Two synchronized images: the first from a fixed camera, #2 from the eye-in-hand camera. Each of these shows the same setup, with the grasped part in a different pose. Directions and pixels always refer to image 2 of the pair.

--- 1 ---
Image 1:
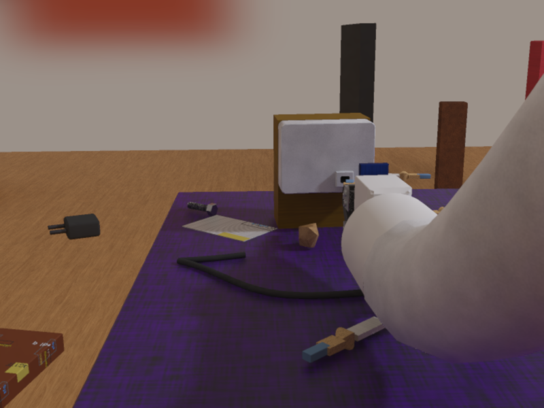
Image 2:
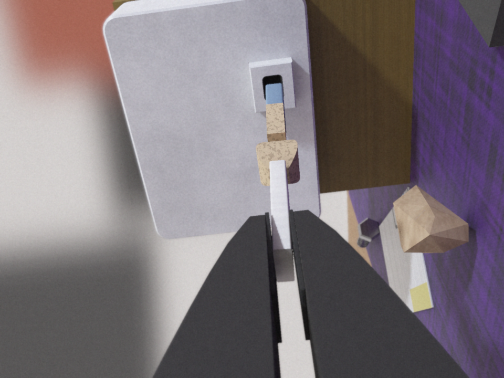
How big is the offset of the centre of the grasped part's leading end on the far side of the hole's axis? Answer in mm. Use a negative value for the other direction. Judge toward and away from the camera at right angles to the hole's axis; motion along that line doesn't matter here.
-2.1
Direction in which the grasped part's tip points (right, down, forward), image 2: [0.01, -0.67, 0.74]

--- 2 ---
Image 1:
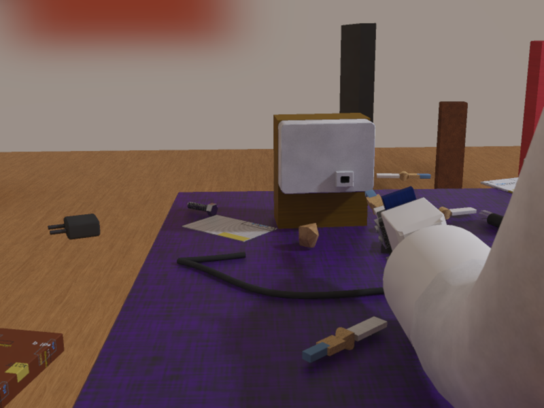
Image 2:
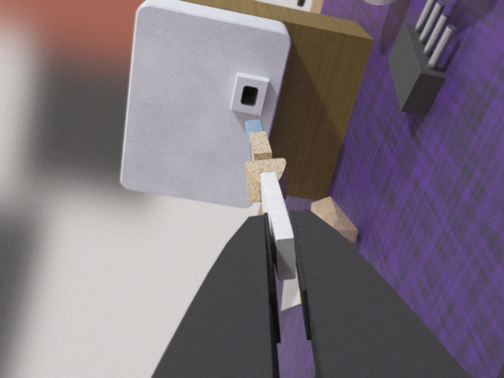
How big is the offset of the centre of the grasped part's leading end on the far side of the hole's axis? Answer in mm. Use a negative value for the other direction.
-8.9
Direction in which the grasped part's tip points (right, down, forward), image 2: [-0.10, -0.50, 0.86]
